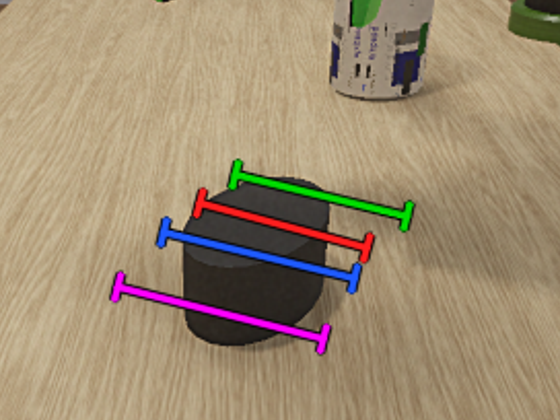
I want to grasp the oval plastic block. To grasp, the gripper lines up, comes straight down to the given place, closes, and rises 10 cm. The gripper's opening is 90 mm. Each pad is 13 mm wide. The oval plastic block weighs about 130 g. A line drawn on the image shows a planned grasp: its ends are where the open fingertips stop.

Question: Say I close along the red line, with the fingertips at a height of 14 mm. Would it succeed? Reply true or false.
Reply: false
